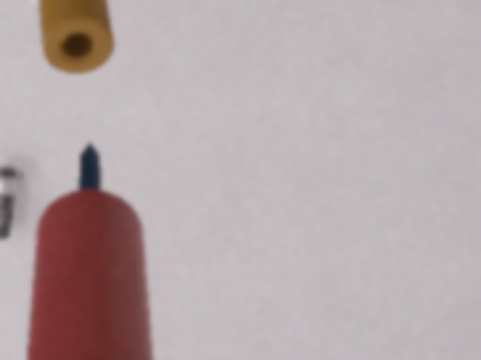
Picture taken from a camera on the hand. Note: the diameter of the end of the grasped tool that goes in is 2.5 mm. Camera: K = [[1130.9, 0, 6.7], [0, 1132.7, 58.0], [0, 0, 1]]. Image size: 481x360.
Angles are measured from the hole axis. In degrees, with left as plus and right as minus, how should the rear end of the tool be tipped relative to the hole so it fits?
-3.4°
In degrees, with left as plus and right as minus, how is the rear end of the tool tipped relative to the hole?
+3.4°
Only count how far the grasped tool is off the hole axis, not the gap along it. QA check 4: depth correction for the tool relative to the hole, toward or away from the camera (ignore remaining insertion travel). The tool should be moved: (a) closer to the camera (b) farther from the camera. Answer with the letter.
a
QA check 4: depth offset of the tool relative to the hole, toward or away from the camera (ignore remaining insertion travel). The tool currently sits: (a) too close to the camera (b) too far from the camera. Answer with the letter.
b
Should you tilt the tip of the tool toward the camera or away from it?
toward
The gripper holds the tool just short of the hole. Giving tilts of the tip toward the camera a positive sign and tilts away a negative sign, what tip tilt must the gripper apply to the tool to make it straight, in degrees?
+16.0°
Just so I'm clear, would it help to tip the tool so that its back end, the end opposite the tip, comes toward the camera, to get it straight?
No
